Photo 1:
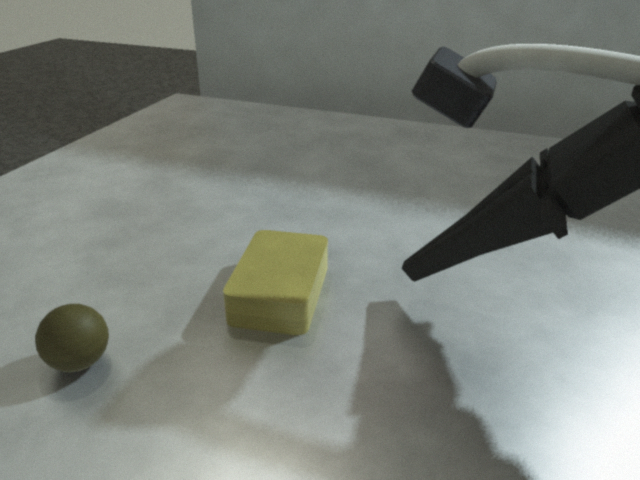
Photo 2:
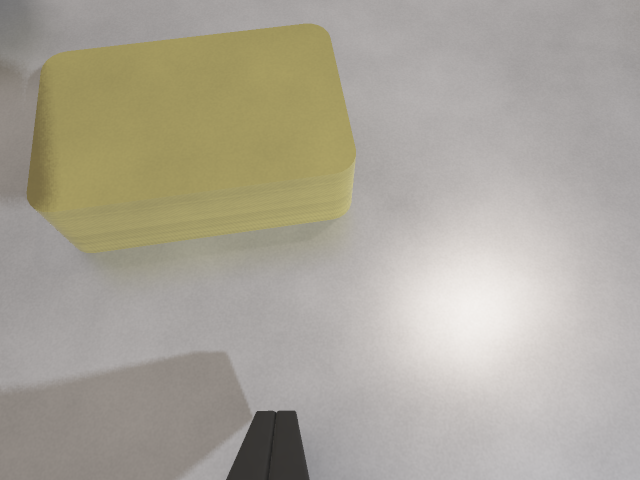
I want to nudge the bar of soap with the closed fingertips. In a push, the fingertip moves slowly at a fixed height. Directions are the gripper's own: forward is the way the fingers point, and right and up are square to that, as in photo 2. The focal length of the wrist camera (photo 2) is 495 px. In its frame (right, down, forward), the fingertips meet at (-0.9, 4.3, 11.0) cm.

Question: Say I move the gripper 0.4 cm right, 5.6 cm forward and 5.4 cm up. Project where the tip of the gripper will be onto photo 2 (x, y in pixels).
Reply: (297, 145)

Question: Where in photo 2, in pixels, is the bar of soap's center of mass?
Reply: (201, 136)

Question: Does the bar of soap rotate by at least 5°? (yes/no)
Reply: yes

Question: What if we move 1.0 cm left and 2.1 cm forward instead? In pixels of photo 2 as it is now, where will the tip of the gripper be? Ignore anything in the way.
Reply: (246, 377)

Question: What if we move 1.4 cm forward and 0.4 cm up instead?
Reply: (281, 378)

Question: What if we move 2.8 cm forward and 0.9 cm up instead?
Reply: (284, 331)

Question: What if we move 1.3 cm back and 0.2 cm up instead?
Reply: (272, 471)
